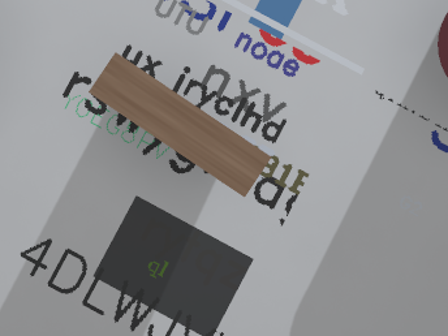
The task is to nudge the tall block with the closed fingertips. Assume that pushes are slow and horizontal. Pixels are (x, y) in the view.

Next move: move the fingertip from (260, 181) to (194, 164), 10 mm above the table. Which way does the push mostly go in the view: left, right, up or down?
left

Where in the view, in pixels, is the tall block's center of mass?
(174, 124)

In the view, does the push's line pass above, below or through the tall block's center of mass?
Below it

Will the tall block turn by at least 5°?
Yes.
